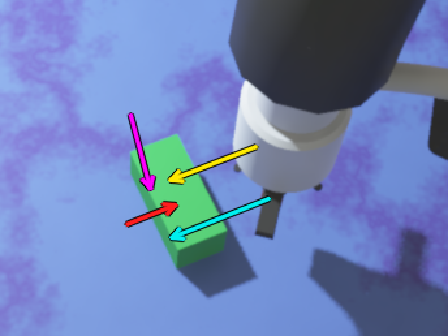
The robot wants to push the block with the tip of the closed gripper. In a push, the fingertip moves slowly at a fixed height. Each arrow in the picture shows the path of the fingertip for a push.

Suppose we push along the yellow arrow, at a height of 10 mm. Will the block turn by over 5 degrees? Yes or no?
Yes
